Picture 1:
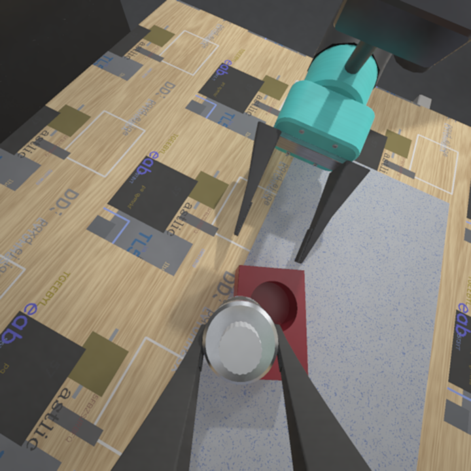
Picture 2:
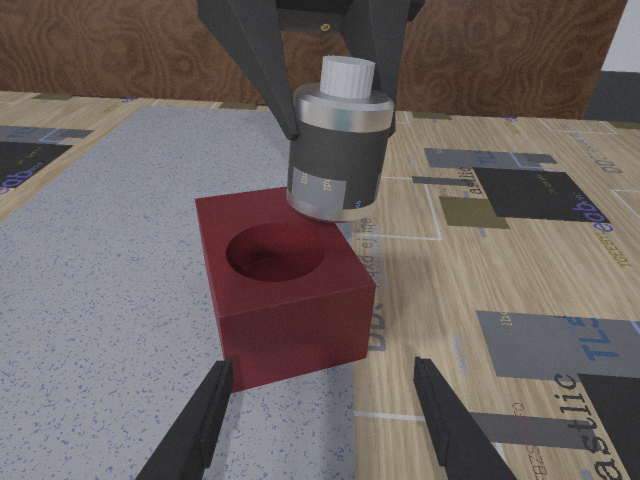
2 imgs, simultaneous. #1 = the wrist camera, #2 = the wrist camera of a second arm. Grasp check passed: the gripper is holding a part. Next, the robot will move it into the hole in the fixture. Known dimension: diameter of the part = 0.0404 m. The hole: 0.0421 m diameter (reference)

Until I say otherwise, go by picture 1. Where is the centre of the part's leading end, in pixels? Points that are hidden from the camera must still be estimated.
[240, 323]

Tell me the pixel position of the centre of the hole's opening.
[273, 306]

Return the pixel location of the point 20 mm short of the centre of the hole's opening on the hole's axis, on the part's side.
[280, 307]

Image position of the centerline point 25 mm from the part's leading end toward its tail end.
[240, 330]

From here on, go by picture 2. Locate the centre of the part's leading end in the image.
[330, 204]

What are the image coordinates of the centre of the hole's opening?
[276, 249]

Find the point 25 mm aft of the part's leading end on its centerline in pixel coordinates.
[337, 151]

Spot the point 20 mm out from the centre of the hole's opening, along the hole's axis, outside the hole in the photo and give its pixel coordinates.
[274, 209]

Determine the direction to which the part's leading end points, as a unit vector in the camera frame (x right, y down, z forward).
[-0.11, 0.86, 0.50]

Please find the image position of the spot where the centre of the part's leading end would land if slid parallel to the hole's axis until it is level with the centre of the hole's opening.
[329, 222]

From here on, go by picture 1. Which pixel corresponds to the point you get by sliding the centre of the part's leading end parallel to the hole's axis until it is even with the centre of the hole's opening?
[238, 321]

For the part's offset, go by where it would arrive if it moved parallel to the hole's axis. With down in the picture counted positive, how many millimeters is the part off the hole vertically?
11.6 mm

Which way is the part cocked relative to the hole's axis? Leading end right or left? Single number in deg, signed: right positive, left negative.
6

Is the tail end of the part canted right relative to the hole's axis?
no

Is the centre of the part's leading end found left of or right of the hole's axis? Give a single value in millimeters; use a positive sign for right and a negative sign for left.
-29.9

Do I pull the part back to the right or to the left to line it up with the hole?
right

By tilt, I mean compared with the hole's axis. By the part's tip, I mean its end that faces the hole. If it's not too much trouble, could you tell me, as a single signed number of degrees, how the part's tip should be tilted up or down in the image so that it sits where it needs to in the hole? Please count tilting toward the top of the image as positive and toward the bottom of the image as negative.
-3°

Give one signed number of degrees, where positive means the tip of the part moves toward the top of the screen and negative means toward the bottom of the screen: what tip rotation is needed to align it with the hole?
-3
